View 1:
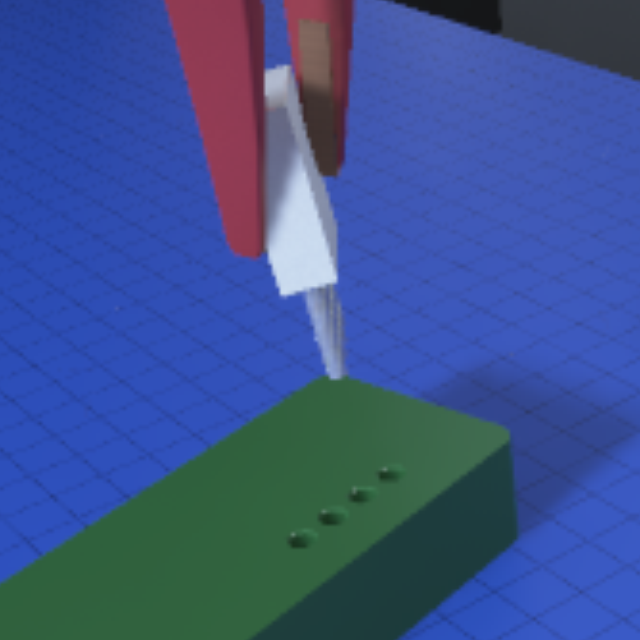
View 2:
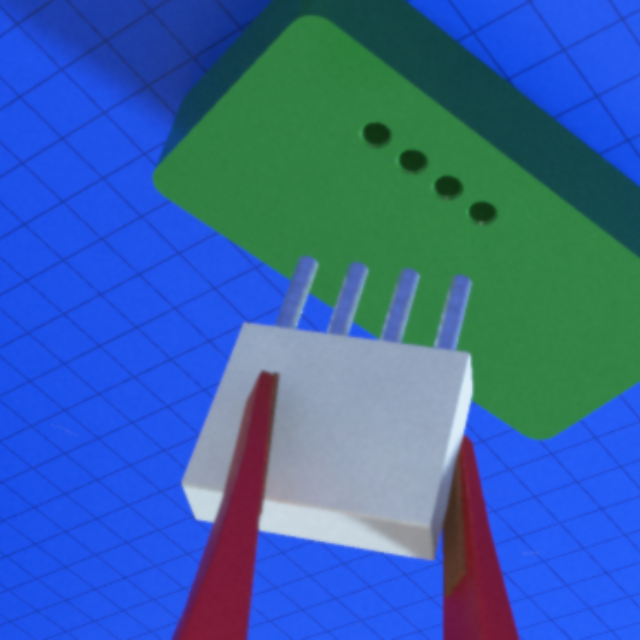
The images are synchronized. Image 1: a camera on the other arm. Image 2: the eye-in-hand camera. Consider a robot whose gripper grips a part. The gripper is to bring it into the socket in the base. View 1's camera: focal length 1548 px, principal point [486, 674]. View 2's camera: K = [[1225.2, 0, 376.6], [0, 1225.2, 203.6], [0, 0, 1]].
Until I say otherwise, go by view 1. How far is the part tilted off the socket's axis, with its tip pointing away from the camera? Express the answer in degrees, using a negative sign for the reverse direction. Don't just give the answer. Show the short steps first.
If it were straight, the part would be seen about 63° from end-on
It's seen about 72° from end-on
Its tail end leans 72 - 63 = 9° further from the camera, so its tip points nearer to the camera
Answer: -9
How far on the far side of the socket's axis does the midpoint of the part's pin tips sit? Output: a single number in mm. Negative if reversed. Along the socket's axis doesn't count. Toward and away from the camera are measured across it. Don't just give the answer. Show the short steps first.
View 1: tip at [338, 350], socket at [348, 505]
View 2: tip at [383, 272], socket at [429, 175]
Let g be the gap along the axis, d the offset away from view 1's camera, and s the offset to the right in view 1
s ≈ 2.6 mm
In view 1 it looks 25.8 mm out along the axis: 0.84 g + 0.54 d = 25.8
In view 2 it looks -5.3 mm across the axis (right is positive): -0.98 d - 0.18 s = -5.3
Solving: g = 27.5 mm, d = 4.9 mm
Answer: 4.9
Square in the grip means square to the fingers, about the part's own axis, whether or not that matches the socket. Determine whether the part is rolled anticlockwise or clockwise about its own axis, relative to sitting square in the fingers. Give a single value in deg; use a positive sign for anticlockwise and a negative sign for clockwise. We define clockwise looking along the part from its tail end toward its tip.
28
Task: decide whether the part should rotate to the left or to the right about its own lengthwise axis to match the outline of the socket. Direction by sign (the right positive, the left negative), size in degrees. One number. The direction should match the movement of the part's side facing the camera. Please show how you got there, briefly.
Across its tip, its midline runs from [328, 352] to [347, 348]
Matched to the socket, that would run from [331, 350] to [344, 351]
So it's rolled about 44° to the right
Answer: -44
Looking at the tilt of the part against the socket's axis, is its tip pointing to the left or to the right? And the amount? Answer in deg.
Right, 7°
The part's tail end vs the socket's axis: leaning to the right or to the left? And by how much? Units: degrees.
Left, 7°
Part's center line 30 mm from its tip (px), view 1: [284, 173]
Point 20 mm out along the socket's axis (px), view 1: [331, 406]
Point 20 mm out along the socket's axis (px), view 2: [420, 252]
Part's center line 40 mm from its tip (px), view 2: [313, 503]
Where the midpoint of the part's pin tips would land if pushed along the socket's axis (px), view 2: [399, 163]
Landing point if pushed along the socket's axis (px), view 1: [360, 488]
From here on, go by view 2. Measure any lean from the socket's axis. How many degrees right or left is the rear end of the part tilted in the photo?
7° left.
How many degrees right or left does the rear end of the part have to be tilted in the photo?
7° right.
